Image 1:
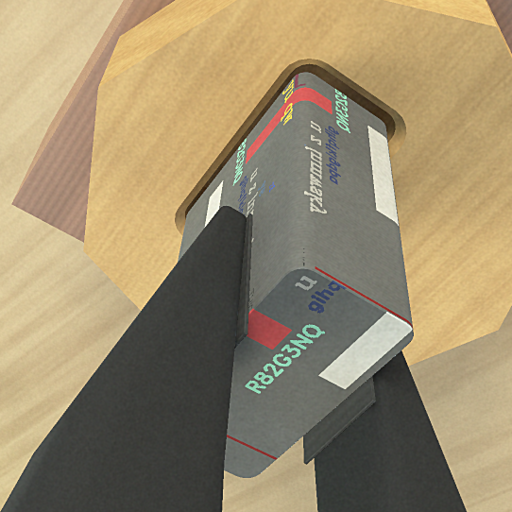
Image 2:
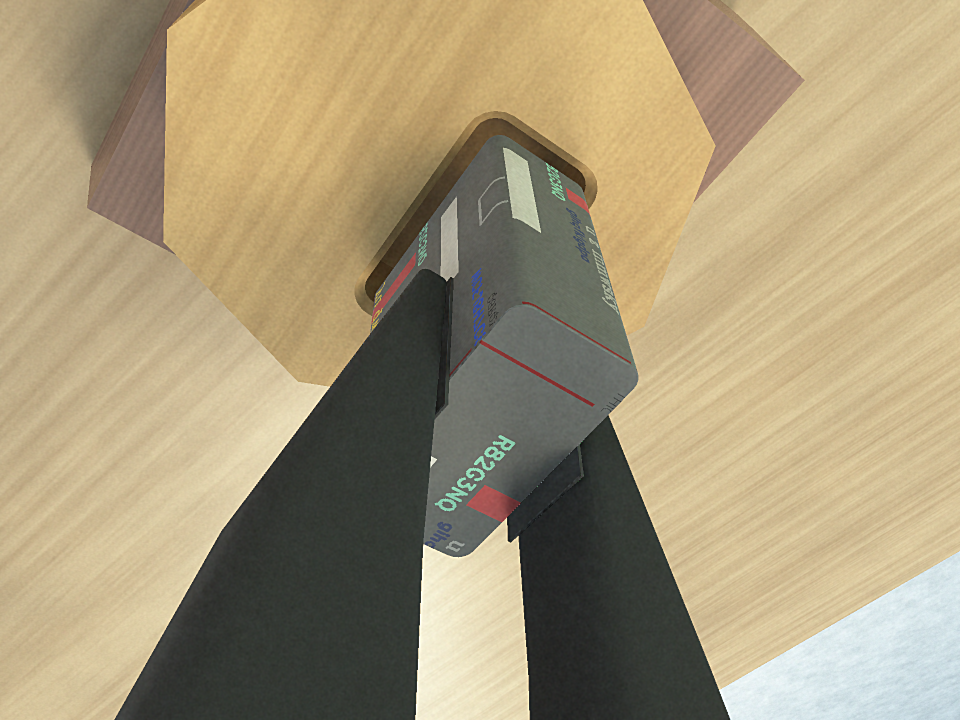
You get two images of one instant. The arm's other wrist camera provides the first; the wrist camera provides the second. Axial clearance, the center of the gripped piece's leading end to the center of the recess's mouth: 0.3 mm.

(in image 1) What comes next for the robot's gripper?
It's lined up and straight, so guide it straight in.
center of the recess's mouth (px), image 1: (285, 179)
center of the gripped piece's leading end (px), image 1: (281, 176)
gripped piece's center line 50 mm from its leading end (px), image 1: (273, 342)
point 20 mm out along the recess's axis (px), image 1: (283, 236)
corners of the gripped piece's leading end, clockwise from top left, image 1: (302, 65), (392, 127), (265, 268), (181, 220)
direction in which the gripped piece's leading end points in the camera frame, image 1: [0.03, -0.65, 0.76]
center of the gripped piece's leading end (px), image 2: (475, 248)
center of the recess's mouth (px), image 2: (471, 243)
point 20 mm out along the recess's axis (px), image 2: (474, 296)
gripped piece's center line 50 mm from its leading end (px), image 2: (484, 404)
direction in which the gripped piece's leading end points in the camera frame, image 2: [-0.03, -0.58, 0.82]
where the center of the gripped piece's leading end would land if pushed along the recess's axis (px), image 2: (475, 247)
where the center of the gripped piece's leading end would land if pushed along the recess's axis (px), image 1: (281, 175)
